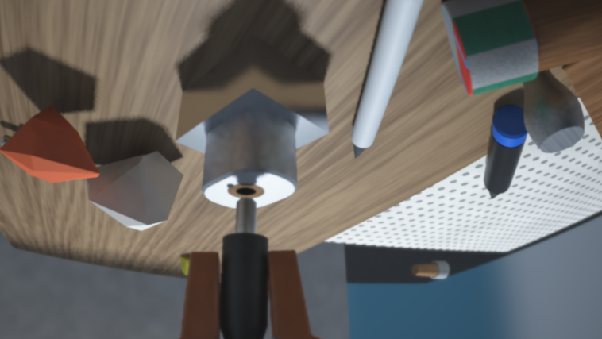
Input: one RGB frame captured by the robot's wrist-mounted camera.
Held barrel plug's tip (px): [246, 200]
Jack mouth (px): [246, 191]
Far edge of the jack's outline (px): [246, 195]
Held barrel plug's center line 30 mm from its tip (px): [243, 313]
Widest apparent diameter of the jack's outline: 20 px
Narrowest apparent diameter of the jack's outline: 8 px
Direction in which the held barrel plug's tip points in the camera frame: [0.00, -0.87, 0.49]
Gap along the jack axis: 3.8 mm
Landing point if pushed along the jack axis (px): [246, 187]
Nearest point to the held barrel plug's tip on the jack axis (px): [245, 204]
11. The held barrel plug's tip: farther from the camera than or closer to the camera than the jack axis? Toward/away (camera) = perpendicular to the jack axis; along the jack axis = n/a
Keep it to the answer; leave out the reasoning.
Closer
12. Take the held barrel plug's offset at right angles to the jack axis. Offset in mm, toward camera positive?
3.0 mm
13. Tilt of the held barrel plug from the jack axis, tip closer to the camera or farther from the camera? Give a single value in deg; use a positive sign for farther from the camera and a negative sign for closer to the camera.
0
